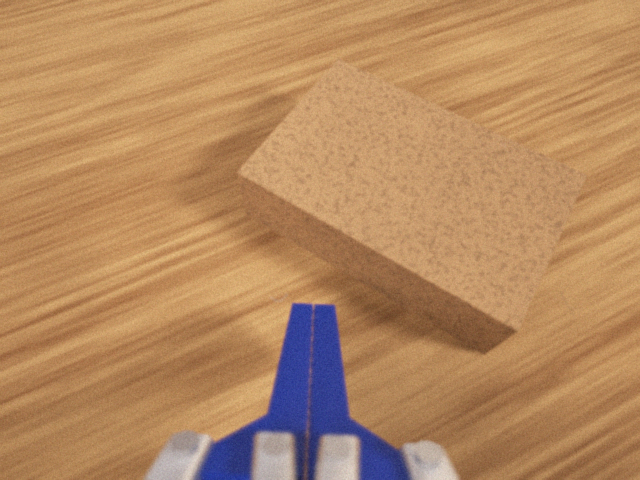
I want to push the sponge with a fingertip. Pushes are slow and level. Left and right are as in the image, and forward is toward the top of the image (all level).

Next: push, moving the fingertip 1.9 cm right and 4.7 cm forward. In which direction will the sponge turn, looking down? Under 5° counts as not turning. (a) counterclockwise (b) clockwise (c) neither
b
